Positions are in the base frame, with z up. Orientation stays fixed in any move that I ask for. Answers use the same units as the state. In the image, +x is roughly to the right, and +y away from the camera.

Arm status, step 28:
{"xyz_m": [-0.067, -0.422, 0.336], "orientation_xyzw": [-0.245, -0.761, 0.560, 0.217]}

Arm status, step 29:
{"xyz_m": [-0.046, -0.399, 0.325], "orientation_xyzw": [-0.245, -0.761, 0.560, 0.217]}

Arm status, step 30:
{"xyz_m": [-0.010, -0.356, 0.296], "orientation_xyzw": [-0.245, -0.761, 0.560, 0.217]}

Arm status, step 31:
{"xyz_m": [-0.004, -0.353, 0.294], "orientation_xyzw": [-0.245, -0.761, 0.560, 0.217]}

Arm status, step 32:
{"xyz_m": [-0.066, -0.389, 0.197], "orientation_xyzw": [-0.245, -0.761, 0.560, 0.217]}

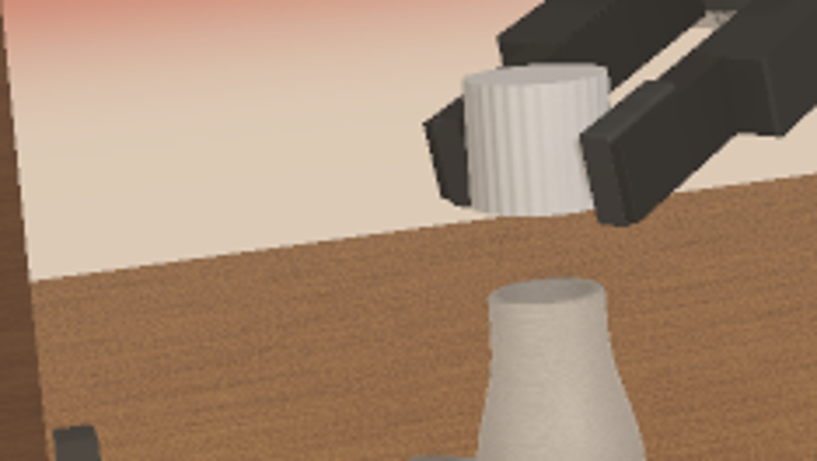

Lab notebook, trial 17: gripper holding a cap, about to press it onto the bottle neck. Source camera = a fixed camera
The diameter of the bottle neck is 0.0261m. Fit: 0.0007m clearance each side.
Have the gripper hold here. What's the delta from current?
[0.000, 0.000, 0.000]
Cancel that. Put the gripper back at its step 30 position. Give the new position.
[-0.010, -0.356, 0.296]
